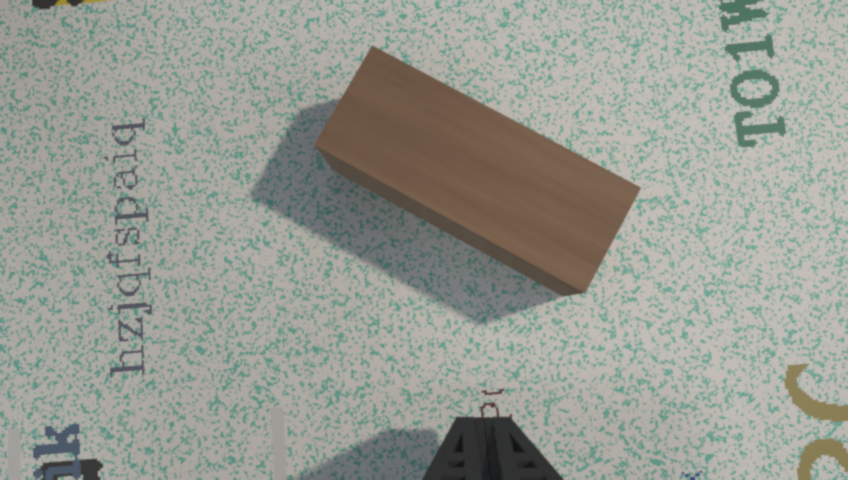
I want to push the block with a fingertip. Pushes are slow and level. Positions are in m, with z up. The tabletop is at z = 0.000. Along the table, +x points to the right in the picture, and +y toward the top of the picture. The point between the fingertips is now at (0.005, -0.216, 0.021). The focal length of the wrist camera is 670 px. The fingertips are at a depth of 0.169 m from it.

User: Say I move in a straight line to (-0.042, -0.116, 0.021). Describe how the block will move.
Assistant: It slides, and turns clockwise by about 20° (seen from above).

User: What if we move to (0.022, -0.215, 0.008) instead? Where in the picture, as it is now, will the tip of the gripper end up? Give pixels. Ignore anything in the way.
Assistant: (541, 430)

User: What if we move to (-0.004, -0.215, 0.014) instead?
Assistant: (446, 433)

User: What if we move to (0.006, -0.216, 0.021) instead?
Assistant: (486, 441)
